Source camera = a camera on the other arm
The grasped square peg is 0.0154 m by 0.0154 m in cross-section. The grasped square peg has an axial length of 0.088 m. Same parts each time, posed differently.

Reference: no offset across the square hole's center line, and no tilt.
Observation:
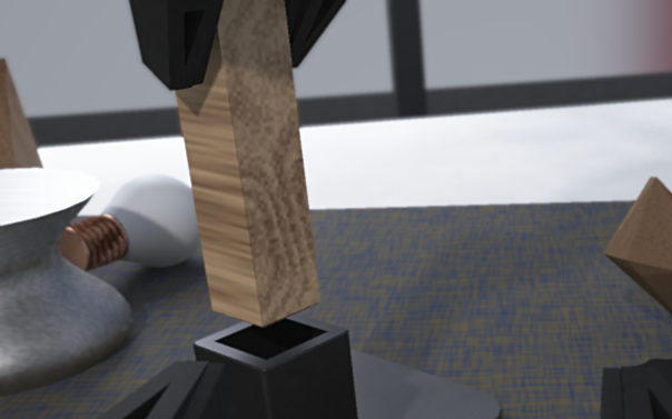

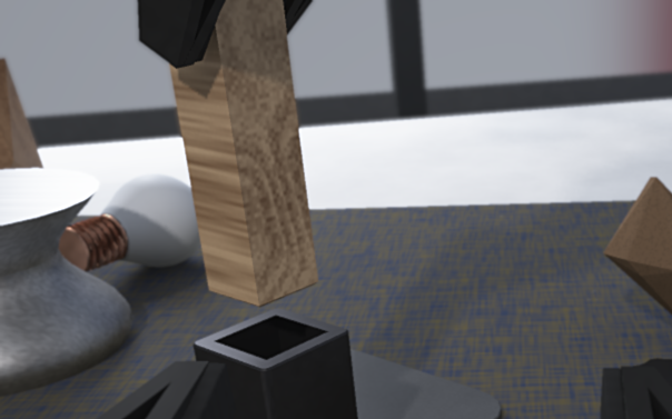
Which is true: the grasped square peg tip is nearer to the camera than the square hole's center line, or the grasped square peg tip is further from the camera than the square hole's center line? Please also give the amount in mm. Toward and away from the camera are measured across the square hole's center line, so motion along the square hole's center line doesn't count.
0.0 mm
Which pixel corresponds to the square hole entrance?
(271, 336)
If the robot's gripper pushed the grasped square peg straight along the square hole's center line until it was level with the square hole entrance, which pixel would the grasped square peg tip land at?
(271, 336)
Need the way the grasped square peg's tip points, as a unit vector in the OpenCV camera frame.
[0.03, 0.91, 0.41]
